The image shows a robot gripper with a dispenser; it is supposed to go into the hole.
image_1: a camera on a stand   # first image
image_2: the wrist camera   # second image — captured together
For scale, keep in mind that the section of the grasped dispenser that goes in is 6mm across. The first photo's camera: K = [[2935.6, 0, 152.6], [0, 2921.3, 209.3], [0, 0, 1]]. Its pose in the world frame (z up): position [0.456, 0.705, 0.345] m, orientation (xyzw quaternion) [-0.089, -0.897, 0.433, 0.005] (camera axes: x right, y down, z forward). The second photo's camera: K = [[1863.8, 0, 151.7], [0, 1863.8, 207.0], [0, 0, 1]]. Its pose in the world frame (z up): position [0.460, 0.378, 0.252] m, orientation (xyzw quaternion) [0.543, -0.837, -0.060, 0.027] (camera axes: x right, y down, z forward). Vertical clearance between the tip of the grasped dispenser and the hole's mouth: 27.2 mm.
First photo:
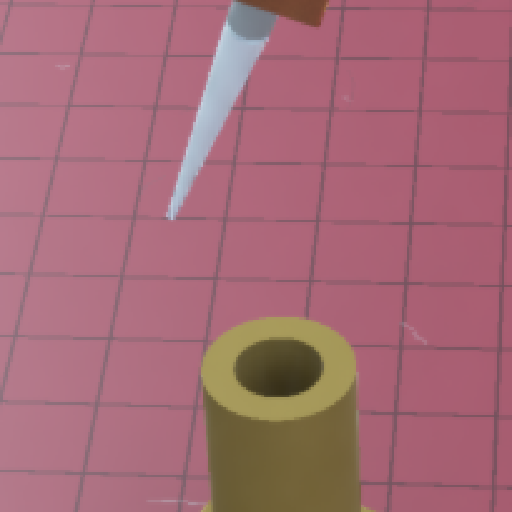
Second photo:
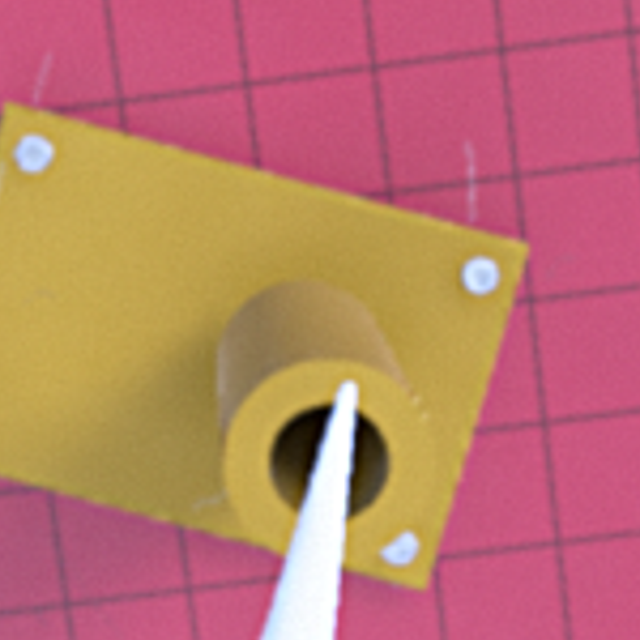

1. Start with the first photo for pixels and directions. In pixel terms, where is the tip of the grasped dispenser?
(171, 216)
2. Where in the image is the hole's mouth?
(278, 367)
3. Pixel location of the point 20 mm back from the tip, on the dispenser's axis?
(204, 134)
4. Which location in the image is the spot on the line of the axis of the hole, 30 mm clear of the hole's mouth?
(269, 210)
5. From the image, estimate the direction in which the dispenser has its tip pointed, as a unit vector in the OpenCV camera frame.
[-0.22, 0.57, 0.79]
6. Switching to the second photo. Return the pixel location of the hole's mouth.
(329, 463)
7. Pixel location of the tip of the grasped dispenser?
(348, 389)
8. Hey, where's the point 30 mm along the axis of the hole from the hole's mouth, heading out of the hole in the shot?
(352, 549)
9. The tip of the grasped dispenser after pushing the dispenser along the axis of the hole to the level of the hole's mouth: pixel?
(327, 331)
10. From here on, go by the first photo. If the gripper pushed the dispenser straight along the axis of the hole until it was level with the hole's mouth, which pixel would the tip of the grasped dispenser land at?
(182, 357)
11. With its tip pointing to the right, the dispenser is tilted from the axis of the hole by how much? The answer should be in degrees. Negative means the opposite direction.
-16
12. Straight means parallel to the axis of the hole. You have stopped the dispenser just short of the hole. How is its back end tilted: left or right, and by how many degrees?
Right, 16°
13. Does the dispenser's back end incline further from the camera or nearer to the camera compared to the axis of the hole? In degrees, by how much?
16° nearer
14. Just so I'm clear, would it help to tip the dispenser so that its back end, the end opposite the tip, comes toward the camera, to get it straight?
No
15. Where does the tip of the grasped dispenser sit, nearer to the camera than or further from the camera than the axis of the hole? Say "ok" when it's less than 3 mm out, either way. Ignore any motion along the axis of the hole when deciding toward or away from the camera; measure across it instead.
further
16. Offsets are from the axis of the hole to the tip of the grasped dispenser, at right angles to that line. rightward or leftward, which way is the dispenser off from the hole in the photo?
leftward
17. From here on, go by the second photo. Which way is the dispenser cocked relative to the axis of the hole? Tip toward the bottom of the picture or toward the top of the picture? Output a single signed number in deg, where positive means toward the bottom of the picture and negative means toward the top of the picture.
-20
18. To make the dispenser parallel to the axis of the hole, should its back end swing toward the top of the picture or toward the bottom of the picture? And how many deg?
20° up
